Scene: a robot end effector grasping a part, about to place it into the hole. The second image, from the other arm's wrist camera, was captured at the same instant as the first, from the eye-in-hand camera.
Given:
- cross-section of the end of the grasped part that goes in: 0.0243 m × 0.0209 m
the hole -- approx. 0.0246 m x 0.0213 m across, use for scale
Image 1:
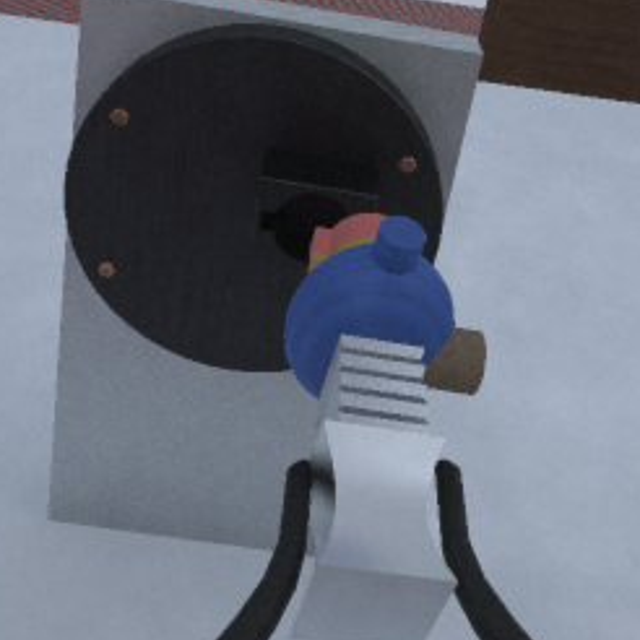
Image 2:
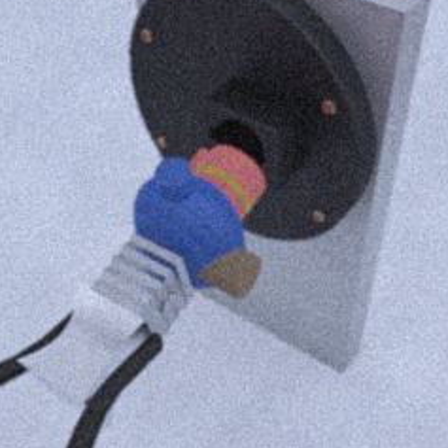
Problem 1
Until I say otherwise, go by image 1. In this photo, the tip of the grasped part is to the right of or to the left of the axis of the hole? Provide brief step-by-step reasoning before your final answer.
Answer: Tip at [368, 244], hole at [312, 228]
Gap along the axis ≈ 19.2 mm
Pushed straight in, it lands at [368, 207]
Its miss has a component of 54.7 px to the right
Scale that way ≈ 3.77 px/mm
Offset = 54.7 / 3.77 = 14.5 mm
So: Right

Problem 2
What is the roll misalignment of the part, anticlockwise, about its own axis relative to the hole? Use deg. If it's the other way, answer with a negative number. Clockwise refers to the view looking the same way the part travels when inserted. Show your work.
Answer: Across its tip, its midline runs from [322, 235] to [413, 252]
Matched to the hole, that would run from [321, 238] to [414, 250]
So it's rolled about 4° clockwise
So: -4

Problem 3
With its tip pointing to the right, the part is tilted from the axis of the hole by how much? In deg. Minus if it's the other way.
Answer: -1

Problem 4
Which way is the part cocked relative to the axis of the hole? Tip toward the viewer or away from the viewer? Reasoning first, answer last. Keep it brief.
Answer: If it were straight, the part would be seen about 30° from end-on
It's seen about 43° from end-on
Its back end leans 43 - 30 = 13° away from the viewer, so its tip points toward the viewer
So: Toward

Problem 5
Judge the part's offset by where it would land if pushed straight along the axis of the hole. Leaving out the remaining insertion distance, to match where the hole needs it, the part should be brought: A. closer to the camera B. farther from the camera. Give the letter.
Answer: B

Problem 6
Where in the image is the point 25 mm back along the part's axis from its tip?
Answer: [368, 321]

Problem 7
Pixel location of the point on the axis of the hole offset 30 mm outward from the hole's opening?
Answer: [304, 290]

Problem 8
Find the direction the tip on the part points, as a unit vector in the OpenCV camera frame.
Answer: [-0.01, -0.56, 0.83]

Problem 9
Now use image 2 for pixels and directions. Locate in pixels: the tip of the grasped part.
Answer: [238, 169]

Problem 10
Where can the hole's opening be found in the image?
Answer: [240, 145]

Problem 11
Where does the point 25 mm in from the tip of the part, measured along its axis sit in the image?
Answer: [194, 227]

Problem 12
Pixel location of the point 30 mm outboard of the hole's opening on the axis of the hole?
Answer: [185, 192]

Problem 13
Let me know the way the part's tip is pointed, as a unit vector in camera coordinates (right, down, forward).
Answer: [0.53, -0.78, 0.35]

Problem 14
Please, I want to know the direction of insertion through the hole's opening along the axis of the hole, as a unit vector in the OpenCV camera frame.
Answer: [0.58, -0.63, 0.51]

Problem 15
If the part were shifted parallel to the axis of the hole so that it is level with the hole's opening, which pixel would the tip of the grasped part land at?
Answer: [272, 138]
